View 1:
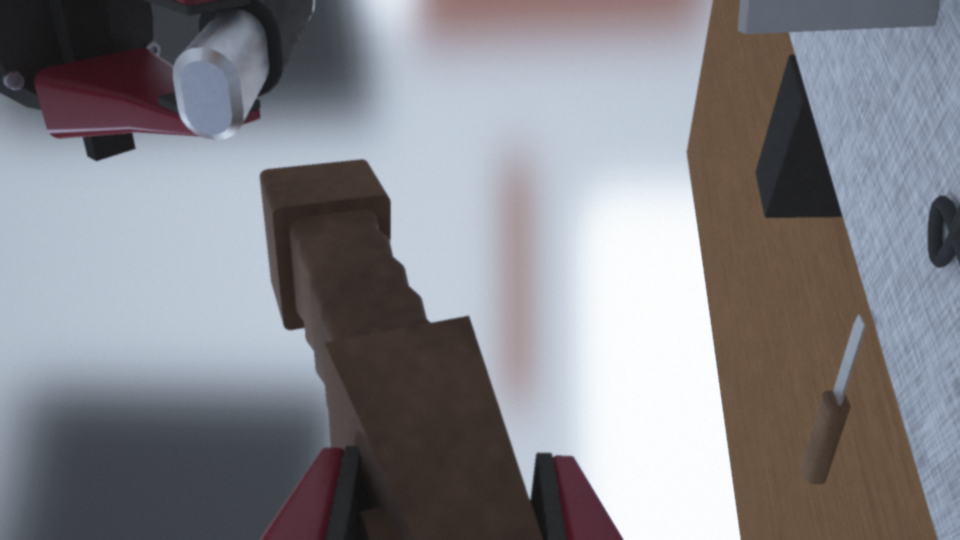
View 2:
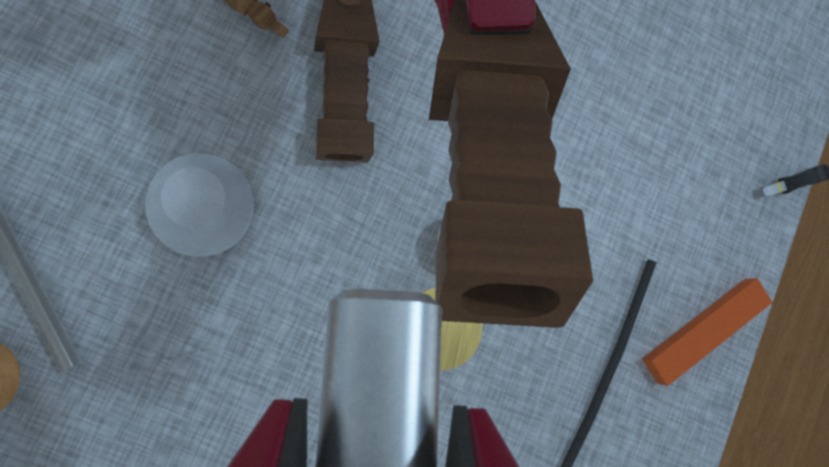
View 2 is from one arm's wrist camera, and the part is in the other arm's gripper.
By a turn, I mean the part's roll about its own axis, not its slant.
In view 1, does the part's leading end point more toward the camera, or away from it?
away
